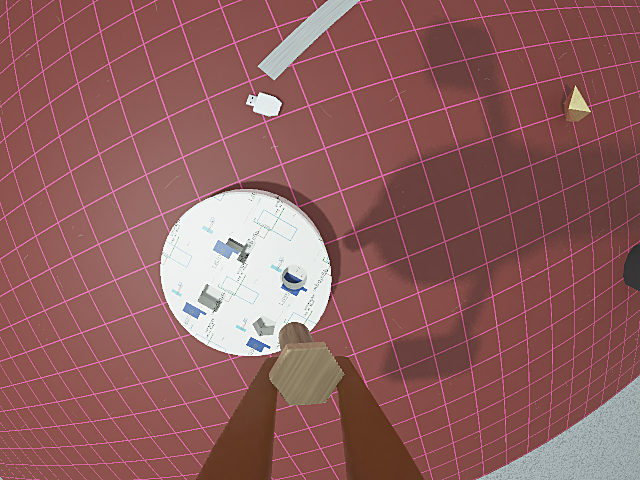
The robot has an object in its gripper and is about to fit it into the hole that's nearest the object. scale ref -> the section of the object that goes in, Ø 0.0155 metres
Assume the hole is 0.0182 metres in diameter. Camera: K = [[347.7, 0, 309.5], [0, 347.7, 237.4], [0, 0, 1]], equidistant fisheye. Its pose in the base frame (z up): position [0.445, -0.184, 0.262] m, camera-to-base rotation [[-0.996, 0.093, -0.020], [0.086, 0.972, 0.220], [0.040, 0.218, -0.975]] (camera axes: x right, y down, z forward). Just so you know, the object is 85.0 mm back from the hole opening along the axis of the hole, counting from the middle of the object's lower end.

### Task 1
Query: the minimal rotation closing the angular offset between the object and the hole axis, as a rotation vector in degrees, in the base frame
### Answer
[-6, 7, 0]
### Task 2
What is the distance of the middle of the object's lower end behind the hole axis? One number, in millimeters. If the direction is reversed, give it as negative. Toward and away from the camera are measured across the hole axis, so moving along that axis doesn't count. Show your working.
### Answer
Tip at (293, 335), hole at (294, 278)
Gap along the axis ≈ 85.0 mm
Pushed straight in, it lands at (294, 278)
Its miss has a component of 0.0 px toward the viewer
Scale that way ≈ 1.32 px/mm
Offset = 0.0 / 1.32 = 0.0 mm
Answer: 0.0
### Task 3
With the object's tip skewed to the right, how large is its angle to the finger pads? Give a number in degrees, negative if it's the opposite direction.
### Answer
-8
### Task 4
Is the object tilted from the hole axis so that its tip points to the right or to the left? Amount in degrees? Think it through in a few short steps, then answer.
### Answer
Tip at (293, 335)
30 mm back along its center line: (302, 362)
If it were straight, that would be at (293, 370)
The difference has a component of 8.7 px to the right
At about 2.47 px/mm, that's 8.7 / 2.47 = 3.5 mm
Its rear end leans asin(3.5 / 30) = 7° that way, so its tip points to the left
Answer: left, 7°
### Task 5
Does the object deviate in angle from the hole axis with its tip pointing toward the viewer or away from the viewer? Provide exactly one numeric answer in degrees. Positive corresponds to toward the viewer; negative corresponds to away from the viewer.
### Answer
-7
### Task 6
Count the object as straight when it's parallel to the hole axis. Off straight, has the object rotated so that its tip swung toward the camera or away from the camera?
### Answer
Away from the camera
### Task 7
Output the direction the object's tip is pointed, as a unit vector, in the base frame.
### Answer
[0.13, 0.11, -0.99]
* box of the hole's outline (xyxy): [281, 266, 306, 289]
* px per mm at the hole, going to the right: 1.4
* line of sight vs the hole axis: 19°
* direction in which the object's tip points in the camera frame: [-0.16, -0.09, 0.98]
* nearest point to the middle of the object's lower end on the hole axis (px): (293, 335)
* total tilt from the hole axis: 10°
